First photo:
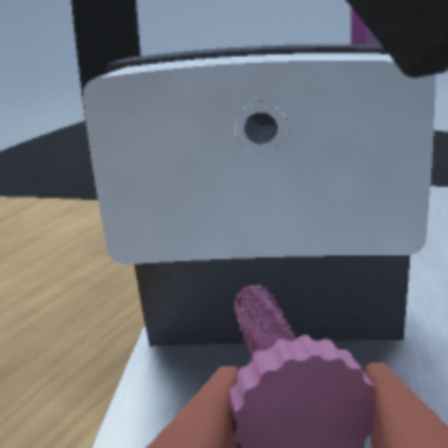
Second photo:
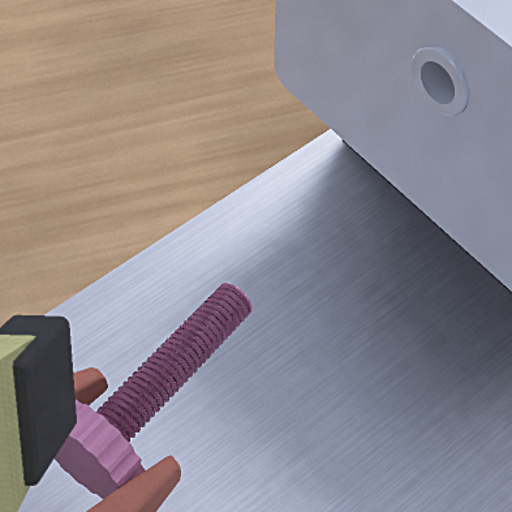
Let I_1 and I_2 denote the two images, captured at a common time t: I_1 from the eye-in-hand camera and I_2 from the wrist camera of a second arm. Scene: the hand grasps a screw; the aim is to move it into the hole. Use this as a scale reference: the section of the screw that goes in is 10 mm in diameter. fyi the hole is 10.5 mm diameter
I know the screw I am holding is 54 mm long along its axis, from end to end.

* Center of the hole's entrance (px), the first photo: (260, 128)
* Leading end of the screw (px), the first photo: (253, 303)
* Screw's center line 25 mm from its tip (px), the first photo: (273, 347)
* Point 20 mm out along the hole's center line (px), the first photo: (256, 141)
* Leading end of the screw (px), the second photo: (236, 298)
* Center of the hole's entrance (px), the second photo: (437, 83)
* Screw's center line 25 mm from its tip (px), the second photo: (167, 369)
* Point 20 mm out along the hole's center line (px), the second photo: (372, 127)
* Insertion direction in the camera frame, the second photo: [0.76, -0.57, 0.32]
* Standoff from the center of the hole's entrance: 59 mm
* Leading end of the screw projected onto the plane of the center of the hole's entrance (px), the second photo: (414, 170)
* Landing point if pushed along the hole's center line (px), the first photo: (264, 220)

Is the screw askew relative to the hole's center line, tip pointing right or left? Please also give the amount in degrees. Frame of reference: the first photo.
Left, 11°

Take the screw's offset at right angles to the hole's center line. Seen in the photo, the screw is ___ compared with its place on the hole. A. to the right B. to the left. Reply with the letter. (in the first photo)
A

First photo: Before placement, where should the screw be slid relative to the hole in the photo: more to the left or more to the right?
It should be slid more to the left.

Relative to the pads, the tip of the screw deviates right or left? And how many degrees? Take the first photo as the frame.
Left, 13°

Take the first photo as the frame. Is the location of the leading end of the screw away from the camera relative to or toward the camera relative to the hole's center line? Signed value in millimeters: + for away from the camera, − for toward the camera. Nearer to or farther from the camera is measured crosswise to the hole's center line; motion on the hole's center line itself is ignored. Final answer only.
31

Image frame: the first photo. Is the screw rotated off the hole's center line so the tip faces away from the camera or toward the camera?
Away

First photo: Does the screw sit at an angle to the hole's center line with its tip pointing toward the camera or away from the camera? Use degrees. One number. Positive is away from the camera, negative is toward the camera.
9
